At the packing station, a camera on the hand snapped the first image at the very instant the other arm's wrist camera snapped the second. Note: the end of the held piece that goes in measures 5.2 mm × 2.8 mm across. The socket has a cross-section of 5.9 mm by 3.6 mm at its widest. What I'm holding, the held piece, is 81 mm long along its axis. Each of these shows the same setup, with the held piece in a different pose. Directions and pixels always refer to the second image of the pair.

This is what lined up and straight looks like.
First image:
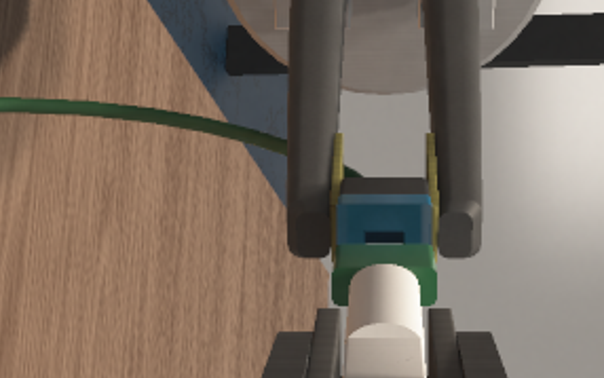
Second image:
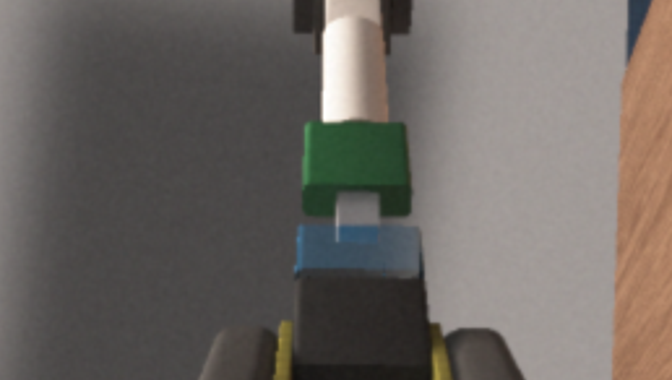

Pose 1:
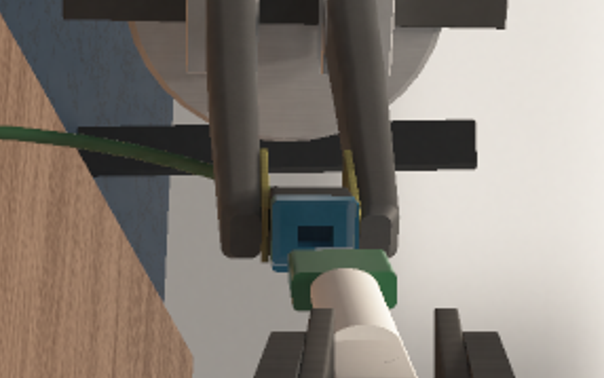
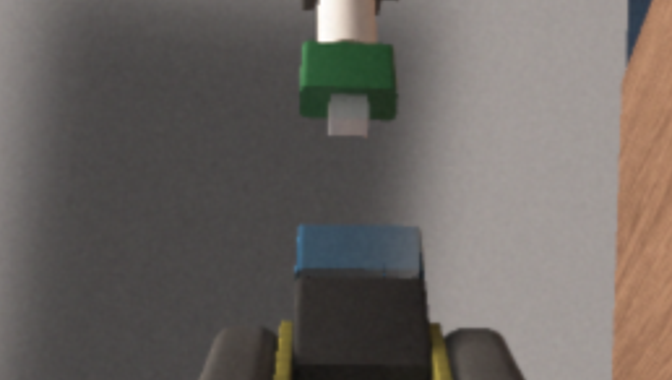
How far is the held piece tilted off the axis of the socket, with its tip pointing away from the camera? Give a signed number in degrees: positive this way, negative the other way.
-4
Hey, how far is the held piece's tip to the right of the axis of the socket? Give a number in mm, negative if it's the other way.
-0.9
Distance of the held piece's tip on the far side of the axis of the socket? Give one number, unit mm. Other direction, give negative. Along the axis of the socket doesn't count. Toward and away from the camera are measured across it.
-0.9
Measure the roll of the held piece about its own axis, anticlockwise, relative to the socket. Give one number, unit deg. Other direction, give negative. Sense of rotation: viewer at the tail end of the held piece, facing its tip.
+1
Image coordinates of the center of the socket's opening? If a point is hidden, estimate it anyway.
(358, 265)
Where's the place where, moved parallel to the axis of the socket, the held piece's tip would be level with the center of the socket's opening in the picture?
(350, 259)

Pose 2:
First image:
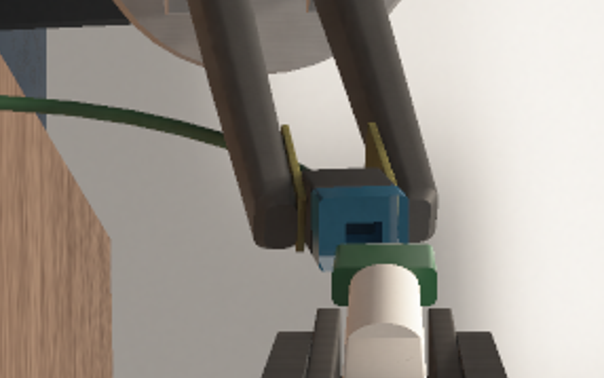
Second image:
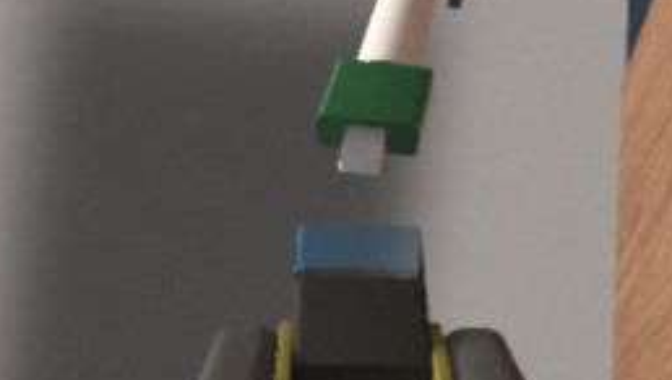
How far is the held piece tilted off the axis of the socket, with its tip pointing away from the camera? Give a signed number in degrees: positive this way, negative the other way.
+2
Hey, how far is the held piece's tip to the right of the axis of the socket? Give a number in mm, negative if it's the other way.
+0.3
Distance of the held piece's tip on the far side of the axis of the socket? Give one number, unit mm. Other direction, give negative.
-1.7
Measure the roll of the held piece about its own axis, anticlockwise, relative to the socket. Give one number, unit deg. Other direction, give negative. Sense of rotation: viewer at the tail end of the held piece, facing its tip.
0
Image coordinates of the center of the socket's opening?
(358, 265)
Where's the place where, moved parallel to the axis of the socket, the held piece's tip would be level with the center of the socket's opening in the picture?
(360, 253)
